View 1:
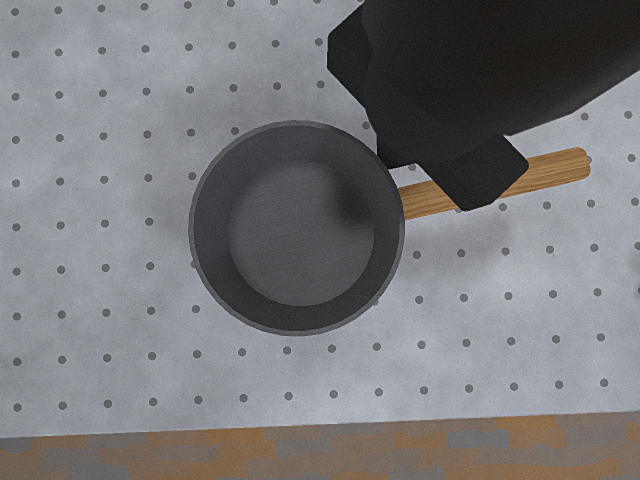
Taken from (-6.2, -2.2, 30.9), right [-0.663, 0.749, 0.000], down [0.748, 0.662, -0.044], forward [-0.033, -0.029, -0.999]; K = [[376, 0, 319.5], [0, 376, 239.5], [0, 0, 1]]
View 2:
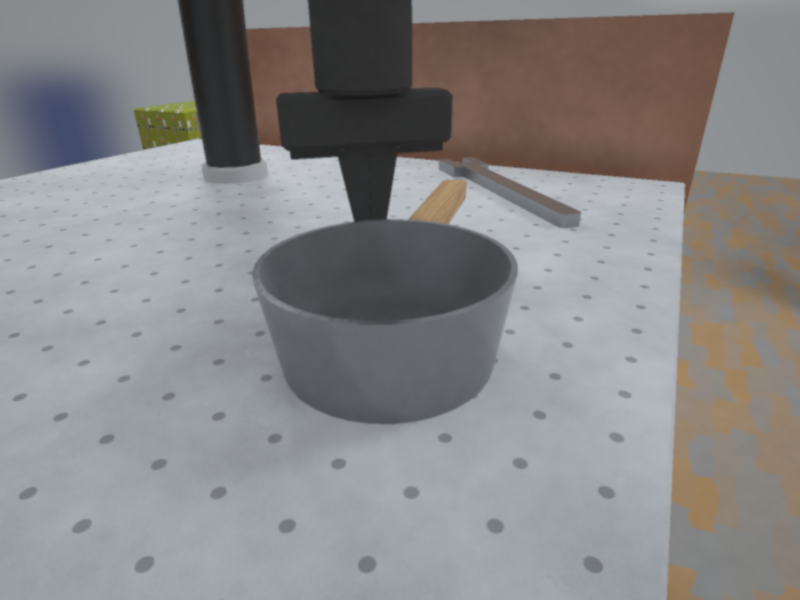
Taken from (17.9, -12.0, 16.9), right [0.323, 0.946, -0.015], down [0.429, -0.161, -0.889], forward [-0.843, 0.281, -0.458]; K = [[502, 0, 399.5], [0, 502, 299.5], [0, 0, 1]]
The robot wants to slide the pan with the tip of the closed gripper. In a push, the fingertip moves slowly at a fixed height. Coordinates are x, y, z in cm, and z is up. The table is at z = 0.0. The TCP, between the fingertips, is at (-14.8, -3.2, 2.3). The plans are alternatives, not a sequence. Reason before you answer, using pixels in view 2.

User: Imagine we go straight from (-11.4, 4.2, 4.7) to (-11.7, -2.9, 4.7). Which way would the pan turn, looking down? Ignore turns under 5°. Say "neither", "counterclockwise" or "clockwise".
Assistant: Center of mass: (391, 313)
Path: (485, 237) to (388, 249)
Looking along the push, its line passes 4.4 cm right of the center of mass.
Pushing on the right turns it counterclockwise.
Answer: counterclockwise

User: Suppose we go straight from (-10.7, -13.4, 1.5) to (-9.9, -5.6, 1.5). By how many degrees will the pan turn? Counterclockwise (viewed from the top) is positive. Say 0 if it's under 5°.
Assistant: Center of mass: (391, 313)
Path: (230, 325) to (358, 310)
Looking along the push, its line passes 2.4 cm left of the center of mass.
Pushing on the left turns it clockwise.
Answer: -16

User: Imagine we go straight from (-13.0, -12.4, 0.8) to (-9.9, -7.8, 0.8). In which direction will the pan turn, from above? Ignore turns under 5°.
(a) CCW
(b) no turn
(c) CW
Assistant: Center of mass: (391, 313)
Path: (247, 317) to (324, 327)
Looking along the push, its line passes 0.1 cm left of the center of mass.
That leaves almost no lever to turn it.
Answer: b
